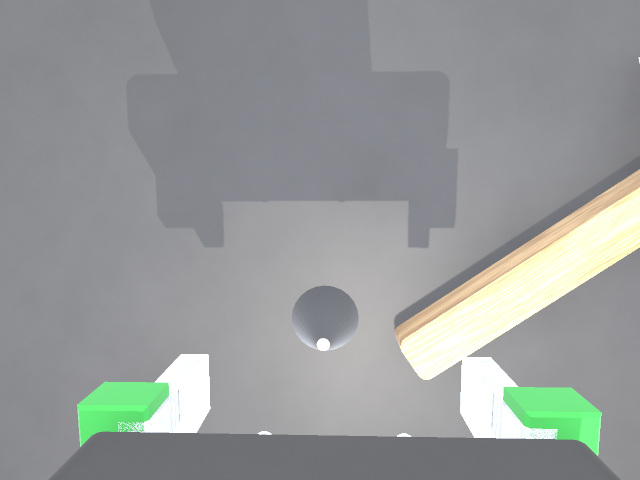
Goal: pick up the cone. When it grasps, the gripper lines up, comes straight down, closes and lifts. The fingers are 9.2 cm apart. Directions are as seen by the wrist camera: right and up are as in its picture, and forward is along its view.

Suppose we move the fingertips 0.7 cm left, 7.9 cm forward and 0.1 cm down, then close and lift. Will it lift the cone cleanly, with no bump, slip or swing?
Yes

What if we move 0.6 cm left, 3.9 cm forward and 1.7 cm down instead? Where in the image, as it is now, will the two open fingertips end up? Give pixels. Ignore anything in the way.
[218, 390] and [418, 393]

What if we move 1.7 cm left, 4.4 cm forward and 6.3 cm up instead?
[198, 216] and [394, 216]

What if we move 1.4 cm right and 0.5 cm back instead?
[246, 386] and [506, 389]
